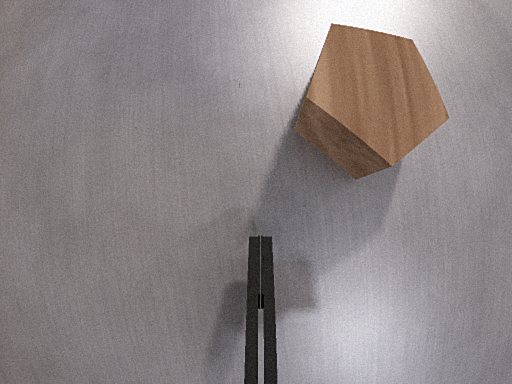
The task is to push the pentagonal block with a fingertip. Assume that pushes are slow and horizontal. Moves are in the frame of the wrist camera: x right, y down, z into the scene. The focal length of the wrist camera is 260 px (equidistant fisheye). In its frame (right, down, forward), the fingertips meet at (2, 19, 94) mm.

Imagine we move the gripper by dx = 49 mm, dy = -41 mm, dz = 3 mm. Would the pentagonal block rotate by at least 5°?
Yes.

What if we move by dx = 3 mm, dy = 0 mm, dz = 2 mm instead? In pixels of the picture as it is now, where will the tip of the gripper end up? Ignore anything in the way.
(268, 243)

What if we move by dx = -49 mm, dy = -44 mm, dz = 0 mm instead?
(135, 129)

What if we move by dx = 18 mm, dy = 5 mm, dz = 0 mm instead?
(309, 257)

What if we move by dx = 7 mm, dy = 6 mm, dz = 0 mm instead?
(280, 261)
